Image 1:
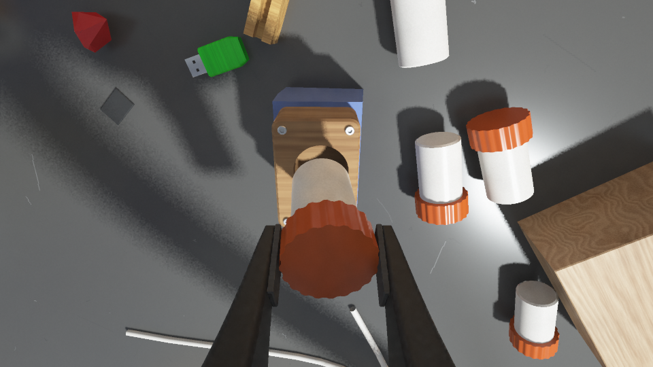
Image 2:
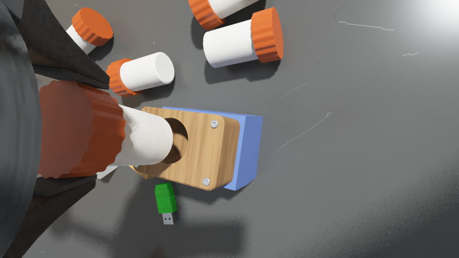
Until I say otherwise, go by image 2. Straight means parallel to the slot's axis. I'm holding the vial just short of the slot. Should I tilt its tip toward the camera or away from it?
Toward the camera.
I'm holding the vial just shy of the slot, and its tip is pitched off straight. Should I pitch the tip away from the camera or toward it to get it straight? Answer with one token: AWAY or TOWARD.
TOWARD
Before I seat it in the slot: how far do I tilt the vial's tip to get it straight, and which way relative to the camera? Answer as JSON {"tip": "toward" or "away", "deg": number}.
{"tip": "toward", "deg": 6}
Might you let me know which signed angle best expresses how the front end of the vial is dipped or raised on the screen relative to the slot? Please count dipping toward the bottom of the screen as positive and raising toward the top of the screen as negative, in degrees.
+4°
